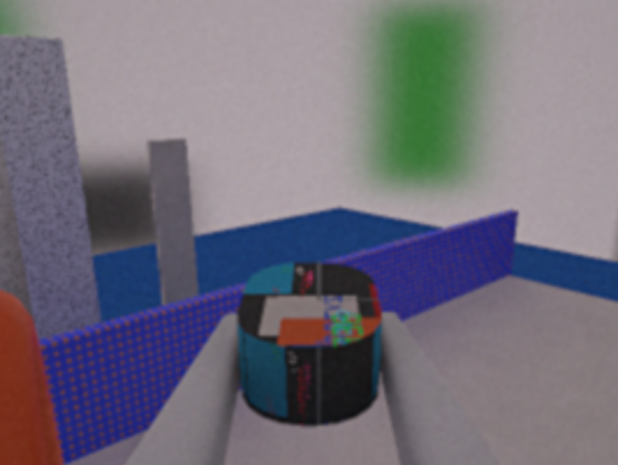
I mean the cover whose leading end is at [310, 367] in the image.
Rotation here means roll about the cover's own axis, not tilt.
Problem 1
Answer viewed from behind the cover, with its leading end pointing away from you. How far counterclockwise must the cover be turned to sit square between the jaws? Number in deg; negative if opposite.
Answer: 1

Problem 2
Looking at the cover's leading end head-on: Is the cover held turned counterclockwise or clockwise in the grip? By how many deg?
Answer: 1° counterclockwise
